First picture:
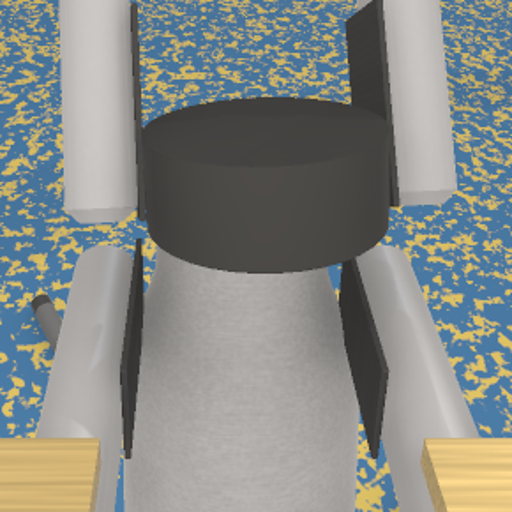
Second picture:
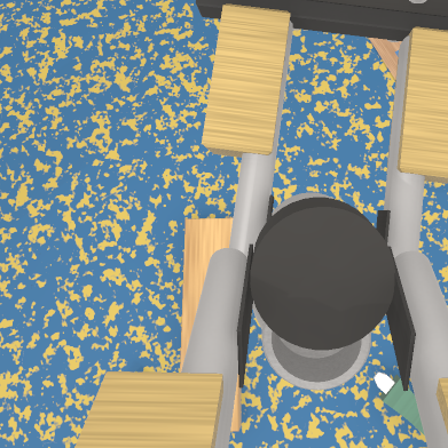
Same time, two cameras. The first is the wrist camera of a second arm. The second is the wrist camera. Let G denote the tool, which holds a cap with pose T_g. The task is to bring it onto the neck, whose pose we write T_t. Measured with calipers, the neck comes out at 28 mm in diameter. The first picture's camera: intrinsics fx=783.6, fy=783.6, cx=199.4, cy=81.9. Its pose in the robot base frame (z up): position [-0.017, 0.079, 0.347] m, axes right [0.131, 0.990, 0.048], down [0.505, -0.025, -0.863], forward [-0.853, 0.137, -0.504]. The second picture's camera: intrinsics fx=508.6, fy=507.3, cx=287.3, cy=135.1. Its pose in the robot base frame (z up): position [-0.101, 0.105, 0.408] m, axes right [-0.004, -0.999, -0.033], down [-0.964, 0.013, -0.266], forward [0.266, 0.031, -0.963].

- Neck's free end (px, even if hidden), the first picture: (241, 182)
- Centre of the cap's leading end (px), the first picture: (266, 219)
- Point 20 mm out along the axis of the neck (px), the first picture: (243, 60)
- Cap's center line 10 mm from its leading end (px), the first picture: (264, 149)
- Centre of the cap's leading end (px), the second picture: (318, 261)
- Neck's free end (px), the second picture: (316, 339)
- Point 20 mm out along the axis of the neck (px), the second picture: (318, 383)
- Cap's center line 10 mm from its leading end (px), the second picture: (321, 274)
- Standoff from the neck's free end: 1 mm
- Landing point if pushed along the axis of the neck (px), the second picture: (318, 260)
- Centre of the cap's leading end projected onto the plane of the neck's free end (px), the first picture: (266, 227)
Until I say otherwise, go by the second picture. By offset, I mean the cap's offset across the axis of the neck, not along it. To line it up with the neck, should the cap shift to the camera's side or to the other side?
the other side
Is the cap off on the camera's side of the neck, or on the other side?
the camera's side
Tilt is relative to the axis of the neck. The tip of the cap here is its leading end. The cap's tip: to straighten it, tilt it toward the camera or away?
Toward, by 2°.
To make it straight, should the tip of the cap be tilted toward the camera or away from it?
The tip should be tilted 2° toward the camera.
